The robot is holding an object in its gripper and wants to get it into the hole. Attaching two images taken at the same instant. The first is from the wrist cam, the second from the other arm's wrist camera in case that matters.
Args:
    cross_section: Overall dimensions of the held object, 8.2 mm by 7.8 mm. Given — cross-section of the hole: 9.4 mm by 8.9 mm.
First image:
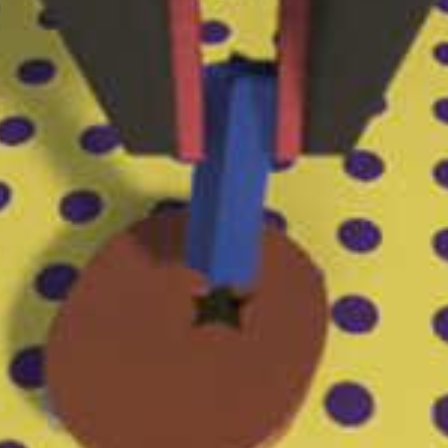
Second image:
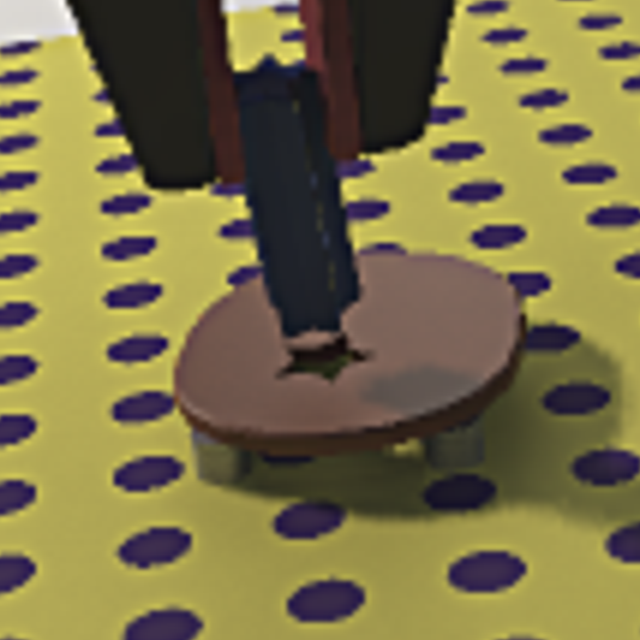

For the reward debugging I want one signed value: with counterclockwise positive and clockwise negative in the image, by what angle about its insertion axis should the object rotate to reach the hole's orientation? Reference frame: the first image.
-21°
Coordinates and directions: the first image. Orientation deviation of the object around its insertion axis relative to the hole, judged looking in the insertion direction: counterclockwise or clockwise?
counterclockwise
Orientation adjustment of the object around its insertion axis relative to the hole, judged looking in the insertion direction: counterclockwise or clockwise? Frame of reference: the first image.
clockwise
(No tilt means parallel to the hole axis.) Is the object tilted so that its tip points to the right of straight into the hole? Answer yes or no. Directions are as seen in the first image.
no
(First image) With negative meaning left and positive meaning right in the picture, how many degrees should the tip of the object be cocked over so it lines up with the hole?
6°
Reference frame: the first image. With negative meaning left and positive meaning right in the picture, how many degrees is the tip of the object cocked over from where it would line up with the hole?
-6°
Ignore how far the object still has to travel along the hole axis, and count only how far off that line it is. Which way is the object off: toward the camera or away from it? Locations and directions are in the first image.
Away from the camera, 0.9 mm.
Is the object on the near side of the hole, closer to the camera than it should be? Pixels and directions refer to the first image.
No
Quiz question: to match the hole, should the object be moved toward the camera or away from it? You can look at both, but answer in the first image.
Toward it
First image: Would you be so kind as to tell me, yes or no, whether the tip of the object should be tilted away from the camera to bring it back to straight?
Yes
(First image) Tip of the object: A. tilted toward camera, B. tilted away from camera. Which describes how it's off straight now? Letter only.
A
